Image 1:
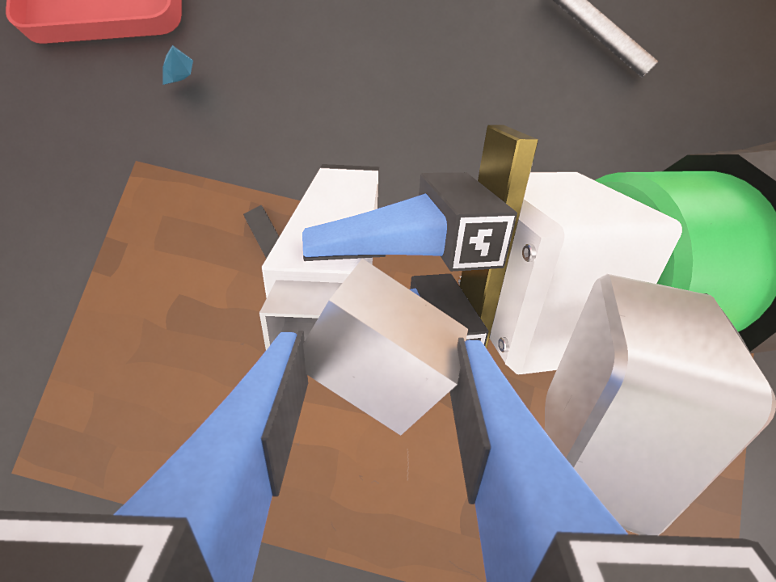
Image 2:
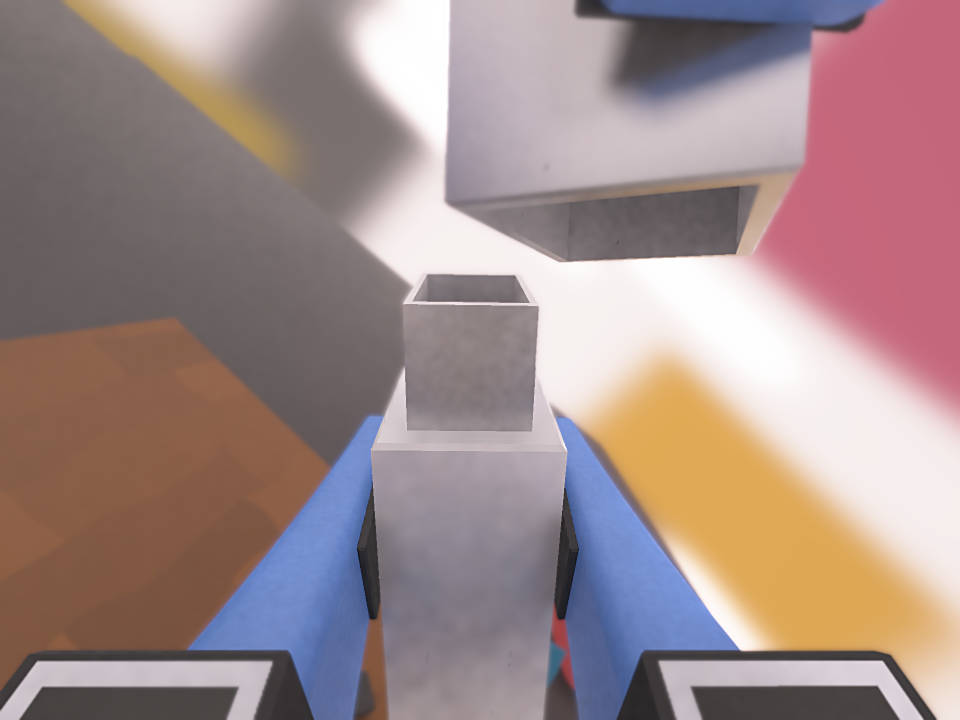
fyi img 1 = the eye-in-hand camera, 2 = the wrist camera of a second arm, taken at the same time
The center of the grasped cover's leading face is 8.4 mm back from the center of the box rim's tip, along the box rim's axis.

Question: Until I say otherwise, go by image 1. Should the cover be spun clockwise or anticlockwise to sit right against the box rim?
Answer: anticlockwise
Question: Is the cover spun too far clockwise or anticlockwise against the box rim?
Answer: clockwise
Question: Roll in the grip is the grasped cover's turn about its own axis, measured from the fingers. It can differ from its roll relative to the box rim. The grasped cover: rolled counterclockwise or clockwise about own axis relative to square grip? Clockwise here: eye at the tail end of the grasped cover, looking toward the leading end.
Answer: clockwise
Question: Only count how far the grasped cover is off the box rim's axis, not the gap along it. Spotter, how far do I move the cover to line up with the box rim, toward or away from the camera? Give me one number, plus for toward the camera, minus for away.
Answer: -16 mm
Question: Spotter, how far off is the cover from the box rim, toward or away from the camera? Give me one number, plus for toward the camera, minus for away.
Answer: +16 mm
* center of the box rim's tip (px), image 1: (305, 337)
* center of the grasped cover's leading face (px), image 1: (392, 322)
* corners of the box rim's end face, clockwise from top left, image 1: (259, 312), (347, 316), (347, 361), (267, 357)
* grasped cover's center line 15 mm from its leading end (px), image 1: (370, 367)
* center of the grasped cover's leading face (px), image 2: (629, 236)
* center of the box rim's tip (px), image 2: (471, 286)
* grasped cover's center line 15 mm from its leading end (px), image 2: (637, 45)
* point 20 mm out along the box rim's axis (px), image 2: (473, 116)
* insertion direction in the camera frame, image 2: [-0.02, 0.94, 0.33]
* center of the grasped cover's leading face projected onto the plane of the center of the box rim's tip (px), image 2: (617, 335)
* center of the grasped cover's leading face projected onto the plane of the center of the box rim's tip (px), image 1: (393, 300)
